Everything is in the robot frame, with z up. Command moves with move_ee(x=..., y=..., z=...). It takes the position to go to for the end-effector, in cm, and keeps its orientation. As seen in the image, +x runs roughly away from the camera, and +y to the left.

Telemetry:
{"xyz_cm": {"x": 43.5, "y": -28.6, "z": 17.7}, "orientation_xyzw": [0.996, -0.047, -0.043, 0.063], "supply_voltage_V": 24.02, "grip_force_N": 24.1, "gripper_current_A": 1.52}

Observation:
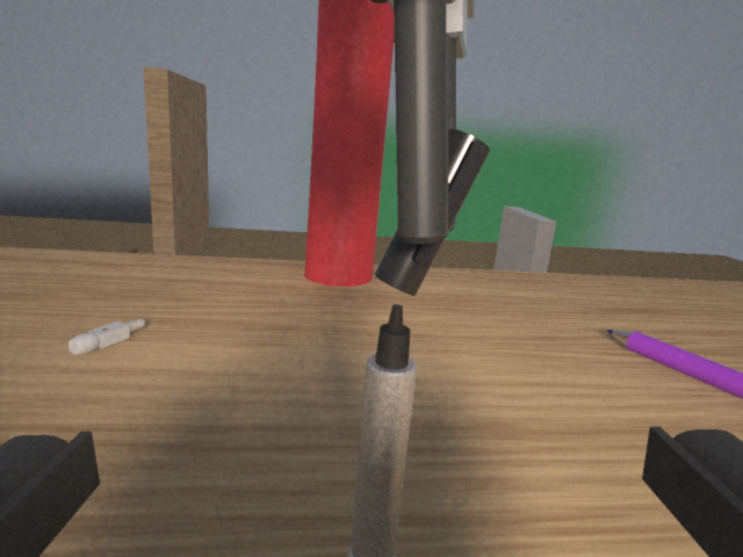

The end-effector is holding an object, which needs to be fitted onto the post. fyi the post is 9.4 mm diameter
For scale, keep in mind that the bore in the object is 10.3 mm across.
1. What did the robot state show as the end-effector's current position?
{"x": 43.5, "y": -28.6, "z": 17.7}
